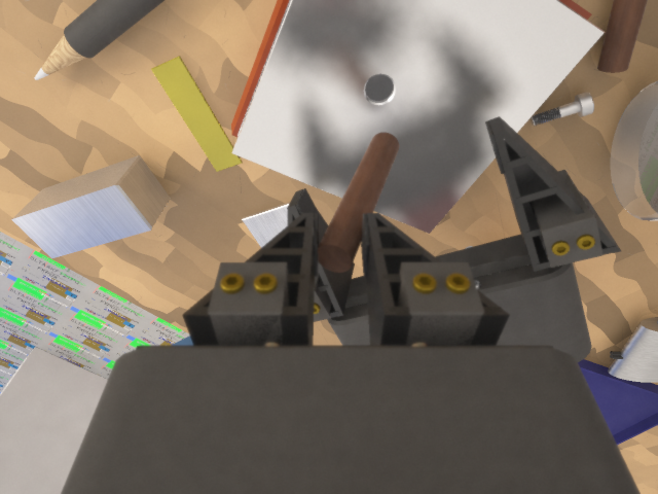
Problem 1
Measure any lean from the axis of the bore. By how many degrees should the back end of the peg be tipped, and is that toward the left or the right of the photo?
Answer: 19°, toward the right.
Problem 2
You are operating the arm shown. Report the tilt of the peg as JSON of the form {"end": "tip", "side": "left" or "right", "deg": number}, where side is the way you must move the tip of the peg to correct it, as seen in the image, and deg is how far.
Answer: {"end": "tip", "side": "left", "deg": 19}
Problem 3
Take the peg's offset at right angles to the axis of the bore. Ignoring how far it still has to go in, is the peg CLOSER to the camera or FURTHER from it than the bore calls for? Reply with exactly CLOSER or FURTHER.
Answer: FURTHER
